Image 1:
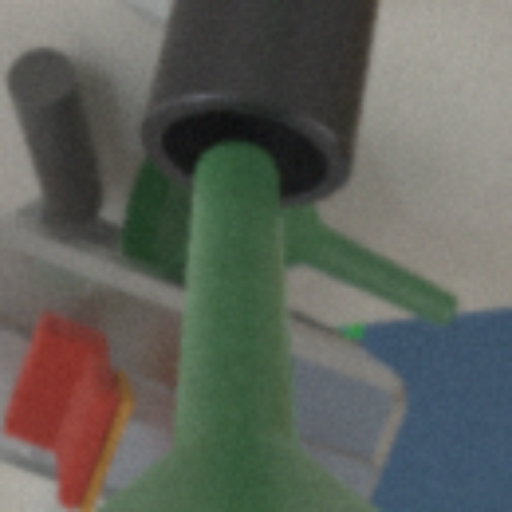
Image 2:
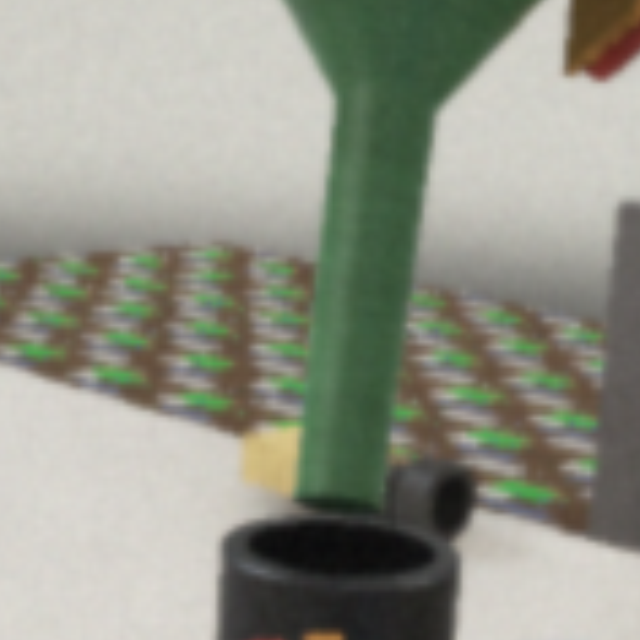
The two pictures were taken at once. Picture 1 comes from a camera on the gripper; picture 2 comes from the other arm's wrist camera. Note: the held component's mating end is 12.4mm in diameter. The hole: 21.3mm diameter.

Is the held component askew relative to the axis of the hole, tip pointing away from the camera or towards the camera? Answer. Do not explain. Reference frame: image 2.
towards
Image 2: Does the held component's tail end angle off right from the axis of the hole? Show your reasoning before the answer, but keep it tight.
Tip at x=336, y=505
50 mm back along its center line: x=387, y=95
If it were straight, that would be at x=368, y=53
The difference has a component of 22.9 px right
At about 8.78 px/mm, that's 22.9 / 8.78 = 2.6 mm
Its tail end leans asin(2.6 / 50) = 3° that way, so its tip points left
Final answer: yes
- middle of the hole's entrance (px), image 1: x=244, y=156
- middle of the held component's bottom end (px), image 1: x=236, y=176
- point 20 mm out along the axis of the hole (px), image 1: x=214, y=301
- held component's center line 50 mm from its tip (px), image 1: x=236, y=477
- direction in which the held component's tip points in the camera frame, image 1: [0.00, -0.60, 0.80]
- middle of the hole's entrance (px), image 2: x=341, y=547
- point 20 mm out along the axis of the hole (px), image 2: x=353, y=371
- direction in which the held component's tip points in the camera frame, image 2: [-0.10, 0.93, -0.34]
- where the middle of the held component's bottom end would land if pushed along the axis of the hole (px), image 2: x=334, y=541
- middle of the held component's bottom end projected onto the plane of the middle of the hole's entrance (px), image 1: x=242, y=147
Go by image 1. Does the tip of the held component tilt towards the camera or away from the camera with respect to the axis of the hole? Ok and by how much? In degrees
away, 28°
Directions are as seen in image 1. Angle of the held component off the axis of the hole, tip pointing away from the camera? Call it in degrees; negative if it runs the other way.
28
